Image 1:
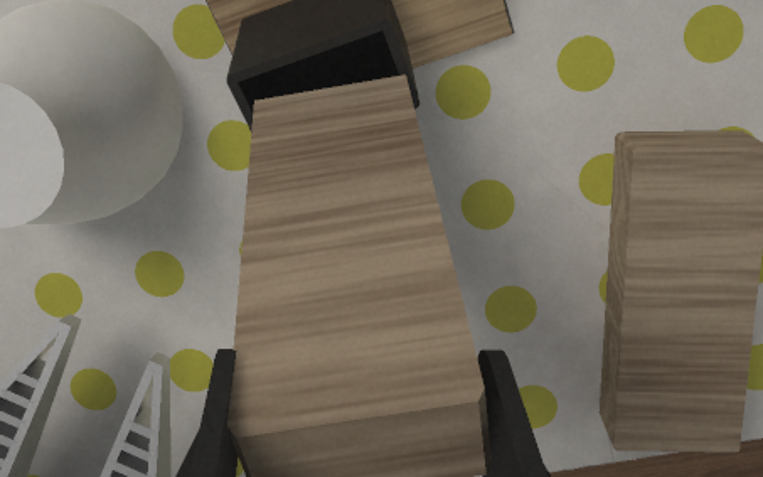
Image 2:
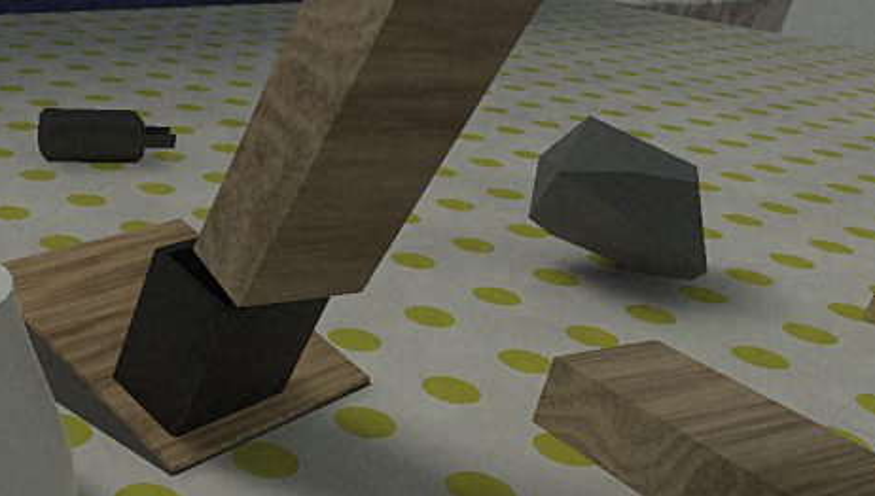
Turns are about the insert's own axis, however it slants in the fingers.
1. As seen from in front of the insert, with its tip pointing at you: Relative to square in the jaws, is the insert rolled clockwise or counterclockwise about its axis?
Clockwise
